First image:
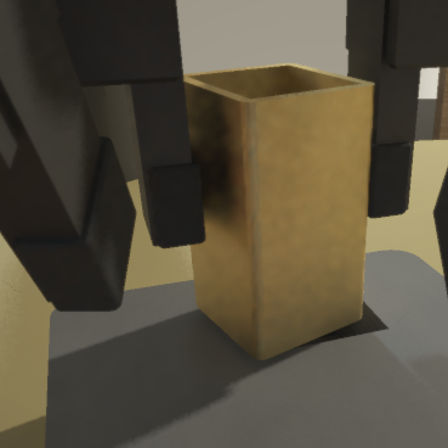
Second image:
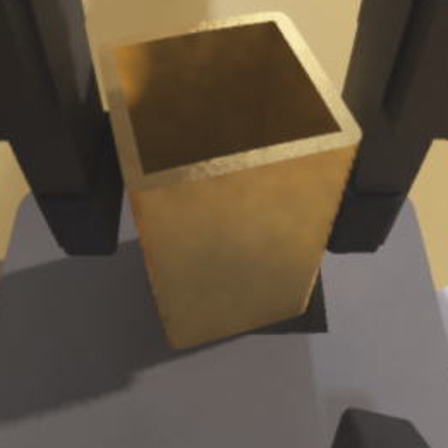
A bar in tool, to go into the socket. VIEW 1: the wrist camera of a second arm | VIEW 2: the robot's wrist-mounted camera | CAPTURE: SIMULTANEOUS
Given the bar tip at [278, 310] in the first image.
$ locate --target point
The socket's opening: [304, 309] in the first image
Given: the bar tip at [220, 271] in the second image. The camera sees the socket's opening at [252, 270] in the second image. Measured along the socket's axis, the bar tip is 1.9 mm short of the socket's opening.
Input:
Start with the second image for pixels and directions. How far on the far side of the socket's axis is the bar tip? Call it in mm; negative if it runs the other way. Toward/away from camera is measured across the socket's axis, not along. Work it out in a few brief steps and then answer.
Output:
The second image: leading end at [220, 271], socket at [252, 270]
The first image: leading end at [278, 310], socket at [304, 309]
Let g be the gap along the axis, d the offset away from the second image's camera, and s the offset to the right in the second image
s ≈ -7.0 mm
In the second image it looks -0.9 mm out along the axis: 0.5 g + 0.86 d + 0.05 s = -0.9
In the first image it looks -0.1 mm out along the axis: 0.87 g + 0.48 d + 0.13 s = -0.1
Solving: g = 1.9 mm, d = -1.7 mm
Final answer: -1.7
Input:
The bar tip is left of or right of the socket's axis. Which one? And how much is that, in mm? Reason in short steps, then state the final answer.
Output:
Leading end at [220, 271], socket at [252, 270]
Gap along the axis ≈ 1.9 mm
Pushed straight in, it lands at [220, 275]
Its miss has a component of 31.5 px left
Scale that way ≈ 4.5 px/mm
Offset = 31.5 / 4.5 = 7.0 mm
Final answer: left, 7.0 mm
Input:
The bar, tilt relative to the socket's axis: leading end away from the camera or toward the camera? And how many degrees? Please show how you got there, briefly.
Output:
If it were straight, the bar would be seen about 30° from end-on
It's seen about 28° from end-on
Its back end leans 30 - 28 = 2° toward the camera, so its leading end points away from the camera
Final answer: away, 2°
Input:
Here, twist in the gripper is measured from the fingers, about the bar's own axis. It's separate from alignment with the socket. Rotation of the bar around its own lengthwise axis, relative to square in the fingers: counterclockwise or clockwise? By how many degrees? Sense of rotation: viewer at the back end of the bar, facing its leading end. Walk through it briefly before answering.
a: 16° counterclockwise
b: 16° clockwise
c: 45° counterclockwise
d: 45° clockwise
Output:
Across its leading end, its midline runs from [153, 288] to [284, 253]
Square in the fingers, that would run from [151, 271] to [288, 270]
So it's rolled about 16° counterclockwise
Final answer: a
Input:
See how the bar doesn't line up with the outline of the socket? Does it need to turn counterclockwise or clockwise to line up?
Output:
clockwise
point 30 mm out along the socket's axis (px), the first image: [303, 193]
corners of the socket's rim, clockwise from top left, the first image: [227, 291], [338, 273], [389, 328], [260, 355]
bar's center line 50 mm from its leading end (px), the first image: [272, 97]
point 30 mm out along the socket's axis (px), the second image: [261, 184]
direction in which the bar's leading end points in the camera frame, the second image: [-0.05, 0.53, 0.85]
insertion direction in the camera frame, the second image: [-0.06, 0.56, 0.82]
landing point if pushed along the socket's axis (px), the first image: [278, 316]
